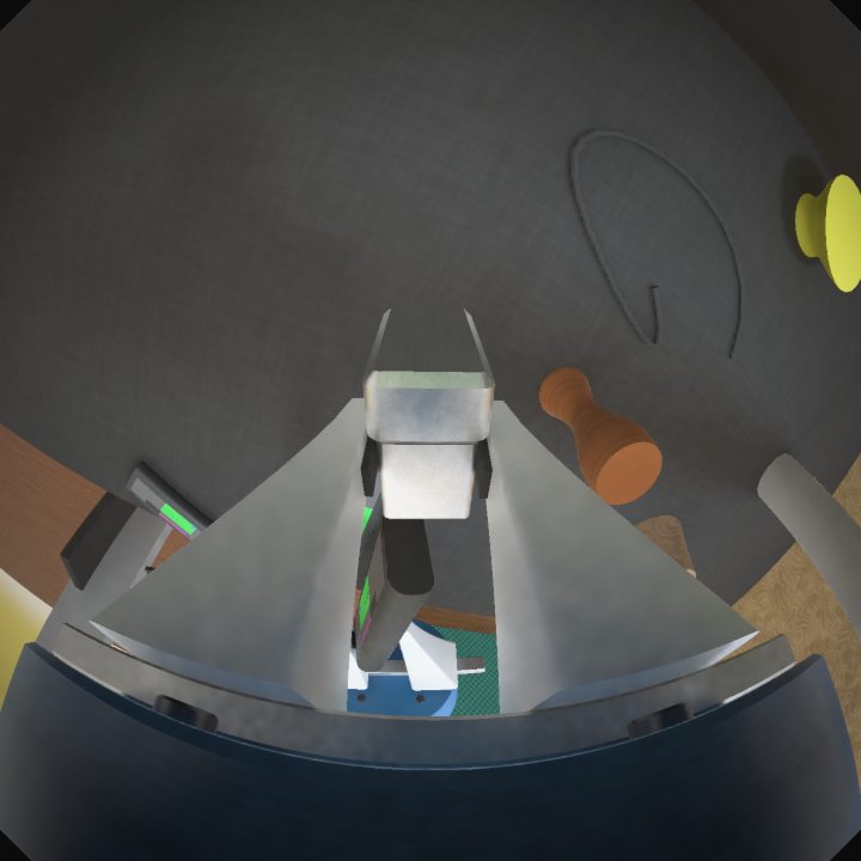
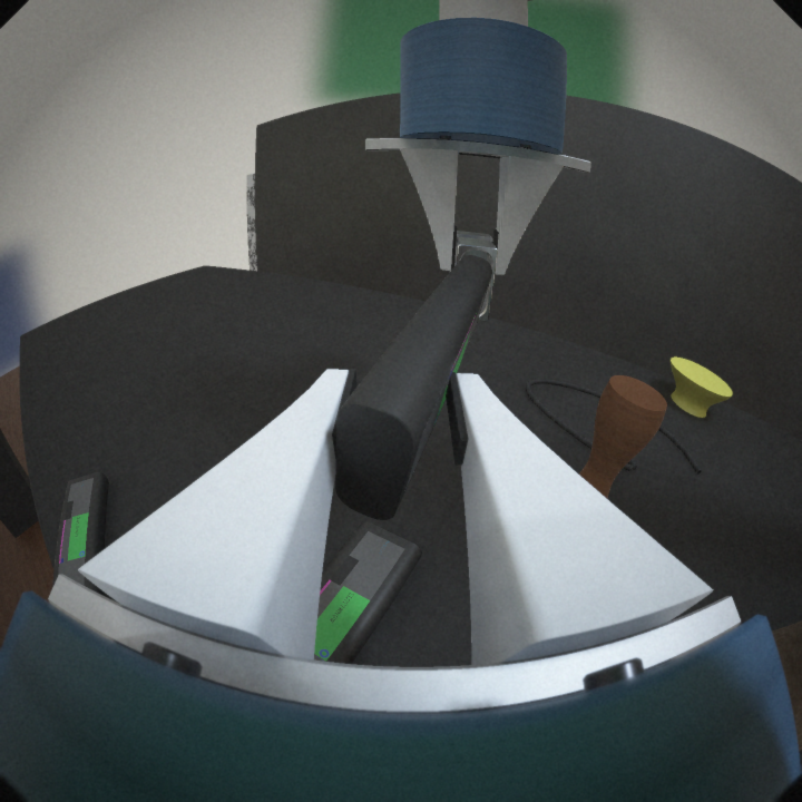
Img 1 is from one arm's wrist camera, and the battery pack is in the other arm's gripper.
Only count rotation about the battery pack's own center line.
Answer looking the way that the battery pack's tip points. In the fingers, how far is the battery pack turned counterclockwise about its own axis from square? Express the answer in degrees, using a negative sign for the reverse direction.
-8
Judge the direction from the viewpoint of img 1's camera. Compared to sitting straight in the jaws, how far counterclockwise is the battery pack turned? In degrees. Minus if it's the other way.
8
